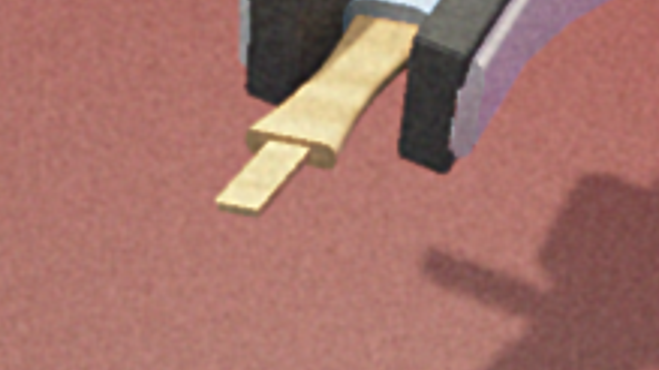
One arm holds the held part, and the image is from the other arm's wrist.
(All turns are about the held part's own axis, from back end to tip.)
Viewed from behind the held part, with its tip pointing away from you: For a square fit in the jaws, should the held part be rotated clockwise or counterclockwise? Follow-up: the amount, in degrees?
14.1 deg counterclockwise

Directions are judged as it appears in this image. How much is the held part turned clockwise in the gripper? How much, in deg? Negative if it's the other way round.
-14.1

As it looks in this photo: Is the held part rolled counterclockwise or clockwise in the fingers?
counterclockwise
